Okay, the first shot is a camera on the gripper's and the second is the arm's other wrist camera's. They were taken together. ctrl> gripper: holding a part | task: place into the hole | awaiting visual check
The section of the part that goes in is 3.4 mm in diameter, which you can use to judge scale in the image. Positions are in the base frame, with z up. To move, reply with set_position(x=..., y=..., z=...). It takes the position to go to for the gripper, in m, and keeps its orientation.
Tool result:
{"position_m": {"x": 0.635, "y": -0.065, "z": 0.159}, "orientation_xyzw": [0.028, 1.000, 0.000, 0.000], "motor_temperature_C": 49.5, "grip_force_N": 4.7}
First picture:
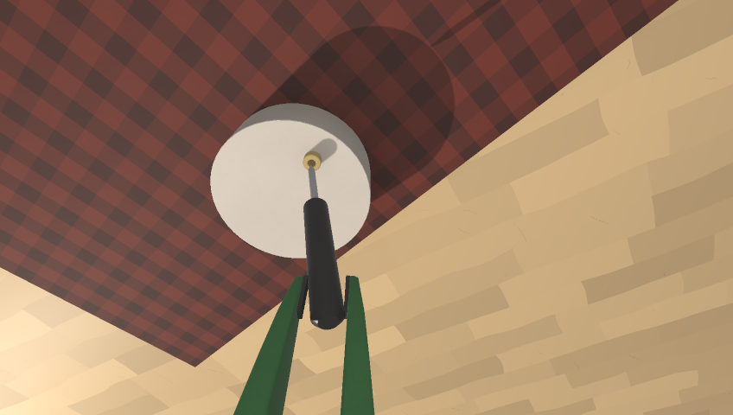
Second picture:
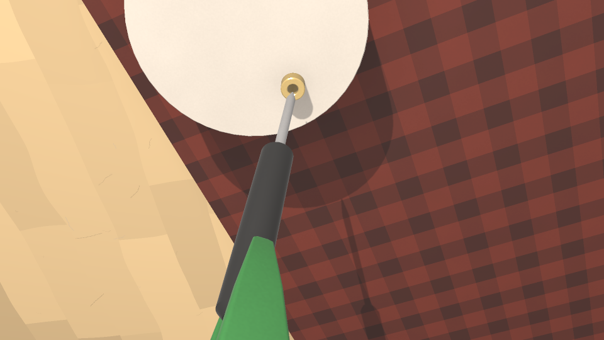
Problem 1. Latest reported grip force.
4.7 N
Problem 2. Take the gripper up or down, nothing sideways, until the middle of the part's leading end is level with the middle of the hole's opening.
set_position(x=0.635, y=-0.065, z=0.156)
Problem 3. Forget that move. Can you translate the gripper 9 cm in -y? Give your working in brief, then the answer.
Now at {"x": 0.635, "y": -0.065, "z": 0.159}
Move by {"x": 0.000, "y": -0.090, "z": 0.000}
x: 0.635 + 0.000 = 0.635
y: -0.065 - 0.090 = -0.155
z: 0.159 + 0.000 = 0.159
Final answer: set_position(x=0.635, y=-0.155, z=0.159)
